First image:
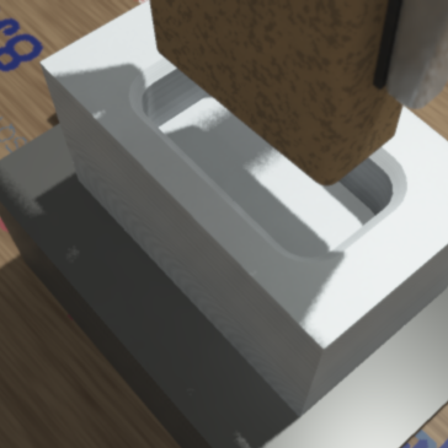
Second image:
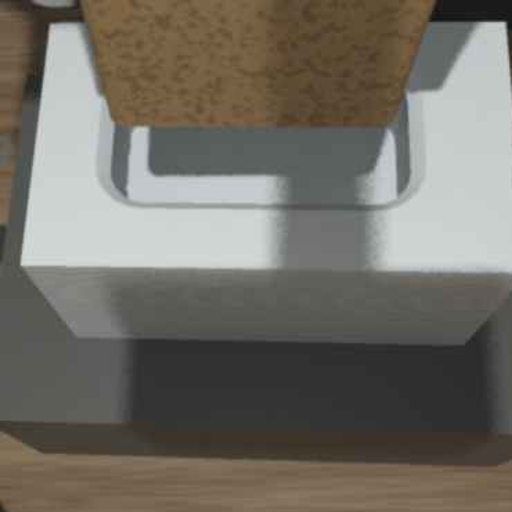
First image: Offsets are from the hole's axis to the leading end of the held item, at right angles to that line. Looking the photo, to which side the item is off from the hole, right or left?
Right
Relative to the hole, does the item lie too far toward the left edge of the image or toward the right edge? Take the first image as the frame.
It lies too far toward the right edge.
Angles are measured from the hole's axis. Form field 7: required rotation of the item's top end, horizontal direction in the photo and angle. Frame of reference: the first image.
Right, 1.8°
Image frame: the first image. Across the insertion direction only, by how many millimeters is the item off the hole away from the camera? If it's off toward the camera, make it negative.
-1.0 mm
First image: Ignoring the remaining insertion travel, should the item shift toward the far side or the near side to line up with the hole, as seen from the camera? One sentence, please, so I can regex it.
It should shift toward the far side.
